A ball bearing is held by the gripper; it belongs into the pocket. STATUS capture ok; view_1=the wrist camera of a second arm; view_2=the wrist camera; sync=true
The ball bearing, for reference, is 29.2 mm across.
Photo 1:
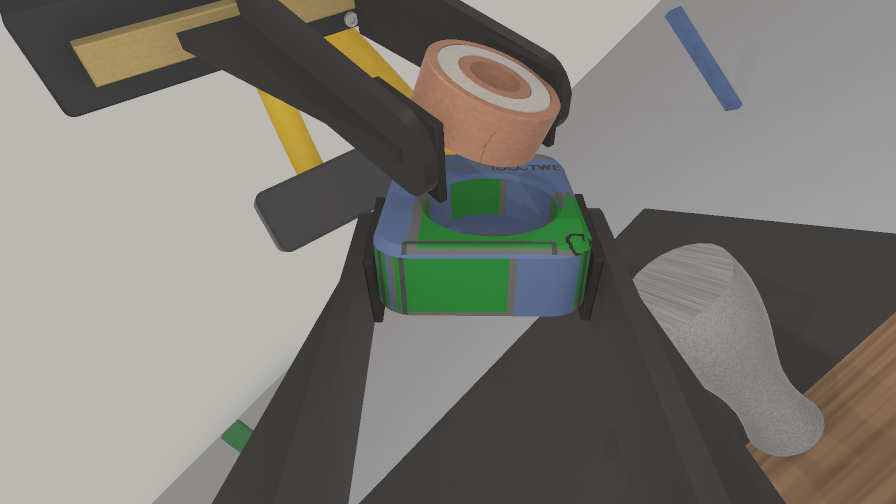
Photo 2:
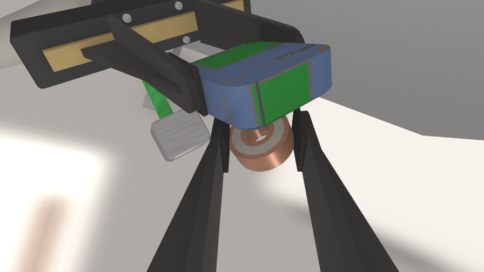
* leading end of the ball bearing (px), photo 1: (474, 123)
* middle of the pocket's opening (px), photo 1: (491, 200)
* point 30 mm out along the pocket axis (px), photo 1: (494, 61)
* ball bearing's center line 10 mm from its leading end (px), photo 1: (493, 81)
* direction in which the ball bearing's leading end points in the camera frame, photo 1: [-0.34, 0.68, 0.66]
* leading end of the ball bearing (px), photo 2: (257, 131)
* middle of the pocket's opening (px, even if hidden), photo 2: (251, 92)
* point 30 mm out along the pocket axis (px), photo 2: (262, 149)
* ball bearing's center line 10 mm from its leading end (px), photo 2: (263, 143)
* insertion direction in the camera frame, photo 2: [-0.20, -0.85, -0.49]
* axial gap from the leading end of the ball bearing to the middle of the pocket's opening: 17 mm
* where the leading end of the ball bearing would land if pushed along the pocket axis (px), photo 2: (250, 97)
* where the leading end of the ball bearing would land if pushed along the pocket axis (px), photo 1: (474, 193)
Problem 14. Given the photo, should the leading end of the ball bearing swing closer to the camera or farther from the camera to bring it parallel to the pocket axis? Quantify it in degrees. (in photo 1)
closer, 10°
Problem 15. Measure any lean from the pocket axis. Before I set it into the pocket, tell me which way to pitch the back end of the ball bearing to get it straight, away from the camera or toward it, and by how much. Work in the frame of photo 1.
Away from the camera by 10°
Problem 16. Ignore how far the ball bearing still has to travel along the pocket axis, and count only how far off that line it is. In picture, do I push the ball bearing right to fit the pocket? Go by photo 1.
Yes
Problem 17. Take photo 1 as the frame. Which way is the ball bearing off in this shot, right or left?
It's off to the left.
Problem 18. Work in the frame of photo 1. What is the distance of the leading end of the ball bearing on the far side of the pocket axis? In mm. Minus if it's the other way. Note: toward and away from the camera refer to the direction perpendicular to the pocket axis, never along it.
4
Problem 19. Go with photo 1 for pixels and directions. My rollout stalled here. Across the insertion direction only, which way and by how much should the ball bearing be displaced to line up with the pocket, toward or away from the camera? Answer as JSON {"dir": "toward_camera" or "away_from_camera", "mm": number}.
{"dir": "toward_camera", "mm": 4}
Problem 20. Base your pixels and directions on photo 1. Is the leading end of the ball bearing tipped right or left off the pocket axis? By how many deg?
left, 22°
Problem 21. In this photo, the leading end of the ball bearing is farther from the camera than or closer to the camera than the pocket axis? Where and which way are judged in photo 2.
closer
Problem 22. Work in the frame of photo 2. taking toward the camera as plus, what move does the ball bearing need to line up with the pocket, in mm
-5 mm
